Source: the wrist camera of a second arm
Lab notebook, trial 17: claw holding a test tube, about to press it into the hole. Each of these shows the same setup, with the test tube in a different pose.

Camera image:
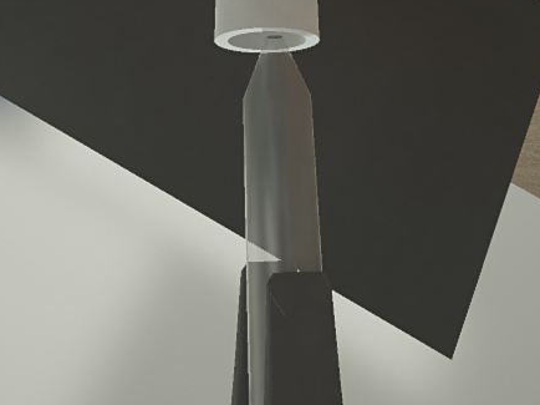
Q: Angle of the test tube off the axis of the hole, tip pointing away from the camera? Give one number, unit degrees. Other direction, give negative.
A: -2.0
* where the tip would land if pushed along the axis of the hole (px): (274, 35)
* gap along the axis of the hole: 0.2 mm

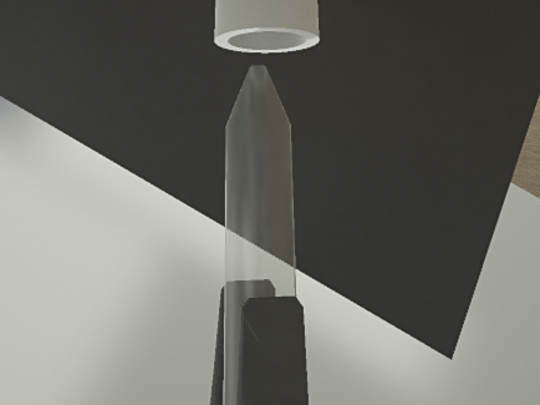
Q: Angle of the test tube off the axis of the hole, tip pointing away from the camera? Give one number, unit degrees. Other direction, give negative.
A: -1.6
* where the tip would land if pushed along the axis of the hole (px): (257, 44)
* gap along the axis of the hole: 5.5 mm

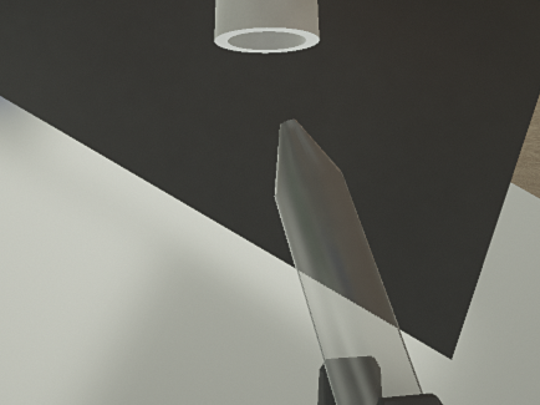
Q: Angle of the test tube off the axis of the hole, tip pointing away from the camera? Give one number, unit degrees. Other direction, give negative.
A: 9.7
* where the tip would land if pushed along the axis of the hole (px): (285, 40)
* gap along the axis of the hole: 19.7 mm

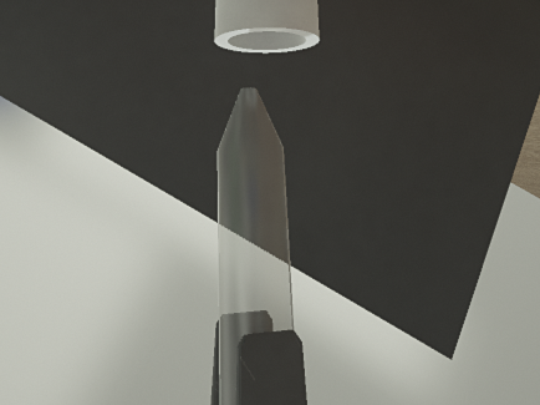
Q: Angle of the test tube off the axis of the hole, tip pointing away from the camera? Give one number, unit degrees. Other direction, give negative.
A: 1.7
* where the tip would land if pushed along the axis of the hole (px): (248, 45)
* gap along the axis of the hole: 11.1 mm

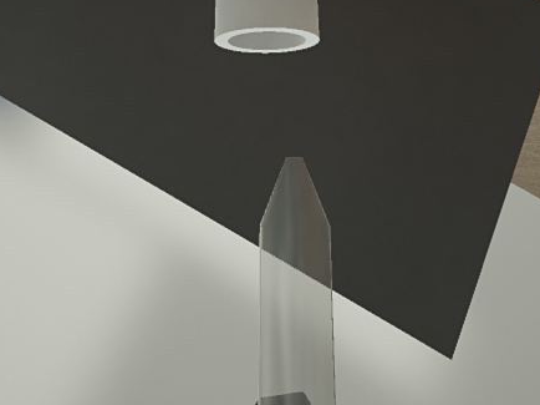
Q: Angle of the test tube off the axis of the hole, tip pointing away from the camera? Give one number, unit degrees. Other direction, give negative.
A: -2.5
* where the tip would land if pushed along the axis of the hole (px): (290, 42)
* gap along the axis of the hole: 27.4 mm

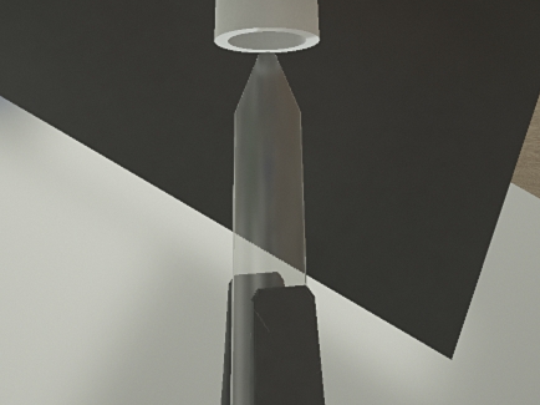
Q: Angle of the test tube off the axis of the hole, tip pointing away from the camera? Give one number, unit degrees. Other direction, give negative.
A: 0.0
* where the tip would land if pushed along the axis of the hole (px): (267, 41)
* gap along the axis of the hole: 3.1 mm

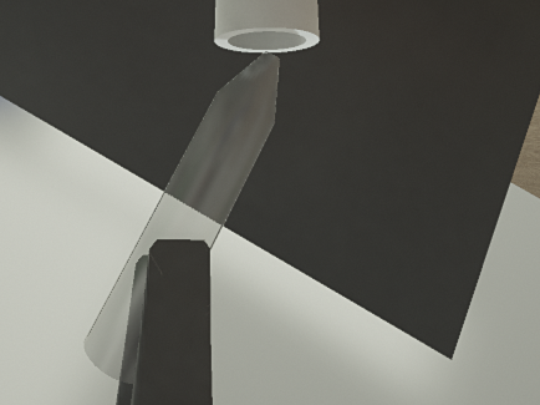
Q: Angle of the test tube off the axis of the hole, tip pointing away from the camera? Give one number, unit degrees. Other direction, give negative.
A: -5.9
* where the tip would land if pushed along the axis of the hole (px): (272, 42)
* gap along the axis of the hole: 3.1 mm

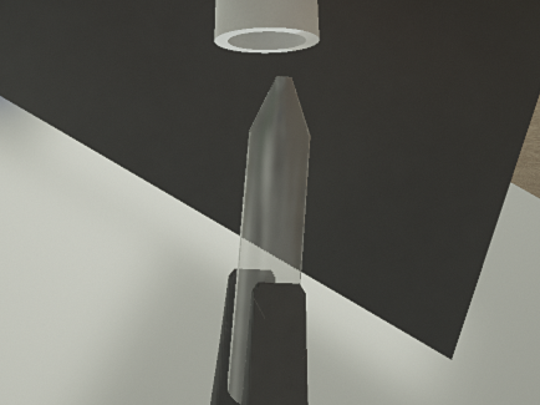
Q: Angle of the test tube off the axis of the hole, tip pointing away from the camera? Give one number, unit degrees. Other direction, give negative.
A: -12.9
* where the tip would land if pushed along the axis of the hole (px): (283, 49)
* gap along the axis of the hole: 7.2 mm
